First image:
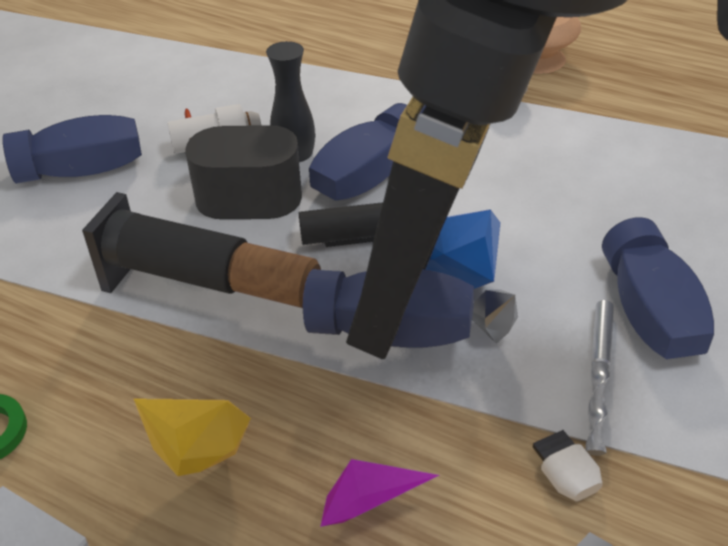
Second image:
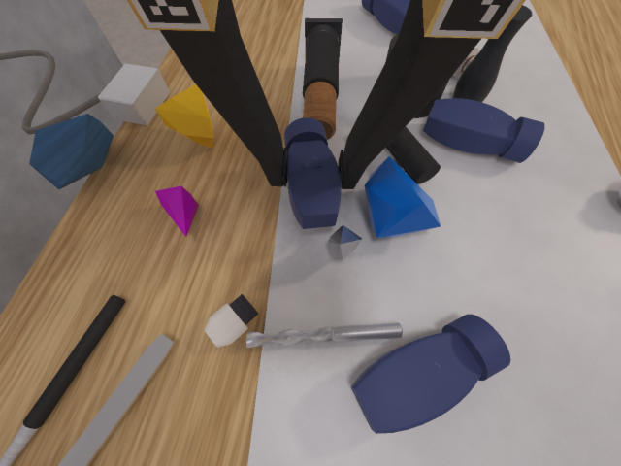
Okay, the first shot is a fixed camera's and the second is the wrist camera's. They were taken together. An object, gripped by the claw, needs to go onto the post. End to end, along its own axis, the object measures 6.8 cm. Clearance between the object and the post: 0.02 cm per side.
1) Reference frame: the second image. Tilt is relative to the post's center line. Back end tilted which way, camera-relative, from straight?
Toward the camera.
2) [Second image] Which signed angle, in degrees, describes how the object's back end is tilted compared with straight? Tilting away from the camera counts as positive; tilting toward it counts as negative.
-4°
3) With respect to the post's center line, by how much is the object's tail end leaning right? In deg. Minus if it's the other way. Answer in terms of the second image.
+10
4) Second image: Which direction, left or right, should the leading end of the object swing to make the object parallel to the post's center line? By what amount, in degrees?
10° right
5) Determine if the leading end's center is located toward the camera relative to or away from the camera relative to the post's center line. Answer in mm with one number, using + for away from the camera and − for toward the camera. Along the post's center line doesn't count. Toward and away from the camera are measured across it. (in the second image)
+1
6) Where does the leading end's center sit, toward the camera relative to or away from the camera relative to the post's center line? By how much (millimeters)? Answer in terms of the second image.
1 mm away
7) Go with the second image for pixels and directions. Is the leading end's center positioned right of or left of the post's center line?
Left
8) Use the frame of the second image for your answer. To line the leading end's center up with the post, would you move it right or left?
Right
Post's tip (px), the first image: x=313, y=284
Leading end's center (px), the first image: x=310, y=301
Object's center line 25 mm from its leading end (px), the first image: x=368, y=304
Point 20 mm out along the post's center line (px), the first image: x=357, y=294
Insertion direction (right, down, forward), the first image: [-0.94, -0.22, 0.27]
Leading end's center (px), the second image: x=304, y=135
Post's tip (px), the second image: x=318, y=131
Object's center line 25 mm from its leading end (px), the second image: x=309, y=163
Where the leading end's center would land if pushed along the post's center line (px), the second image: x=304, y=132
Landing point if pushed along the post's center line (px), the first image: x=305, y=299
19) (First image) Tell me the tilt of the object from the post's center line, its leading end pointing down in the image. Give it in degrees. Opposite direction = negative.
+10
